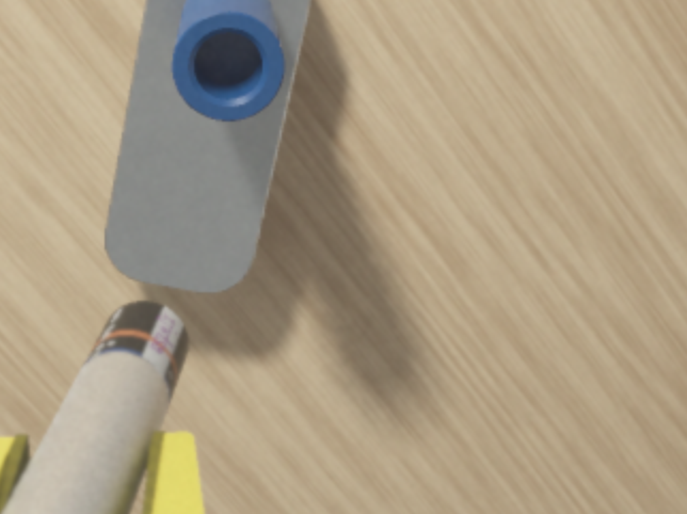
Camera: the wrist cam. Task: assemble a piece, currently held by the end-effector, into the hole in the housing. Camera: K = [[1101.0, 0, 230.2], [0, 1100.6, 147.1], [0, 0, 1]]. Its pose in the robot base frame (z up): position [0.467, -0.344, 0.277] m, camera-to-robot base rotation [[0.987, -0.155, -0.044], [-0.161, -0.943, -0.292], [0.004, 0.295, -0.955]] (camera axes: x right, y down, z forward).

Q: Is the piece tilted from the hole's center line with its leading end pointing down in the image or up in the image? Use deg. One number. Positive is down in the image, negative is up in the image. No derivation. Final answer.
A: 0.5

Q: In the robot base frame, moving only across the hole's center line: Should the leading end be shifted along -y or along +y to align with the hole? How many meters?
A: +y, 0.011 m

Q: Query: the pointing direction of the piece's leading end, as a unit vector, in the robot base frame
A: [0.13, -0.03, -0.99]

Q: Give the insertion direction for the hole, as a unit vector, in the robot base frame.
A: [0.00, 0.00, -1.00]

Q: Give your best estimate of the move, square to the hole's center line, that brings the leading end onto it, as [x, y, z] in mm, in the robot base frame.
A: [11.9, 11.2, 0.0]

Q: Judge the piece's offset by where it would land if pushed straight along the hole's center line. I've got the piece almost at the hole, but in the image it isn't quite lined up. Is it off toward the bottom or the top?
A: bottom

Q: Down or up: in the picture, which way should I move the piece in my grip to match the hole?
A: up

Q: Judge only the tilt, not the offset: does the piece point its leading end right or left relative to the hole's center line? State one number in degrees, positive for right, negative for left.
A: 7.6

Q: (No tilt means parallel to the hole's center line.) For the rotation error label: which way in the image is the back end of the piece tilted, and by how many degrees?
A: Left, 7.6°
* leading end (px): (146, 339)
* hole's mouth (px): (228, 67)
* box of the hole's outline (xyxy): [193, 33, 262, 101]
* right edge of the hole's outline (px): (263, 67)
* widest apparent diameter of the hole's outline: 69 px
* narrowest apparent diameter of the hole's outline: 67 px
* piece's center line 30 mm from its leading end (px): (82, 482)
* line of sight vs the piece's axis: 28.9°
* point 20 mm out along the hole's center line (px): (228, 93)
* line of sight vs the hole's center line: 13.0°
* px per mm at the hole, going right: 5.2
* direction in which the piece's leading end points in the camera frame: [0.13, -0.28, 0.95]
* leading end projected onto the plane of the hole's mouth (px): (177, 131)
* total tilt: 7.6°
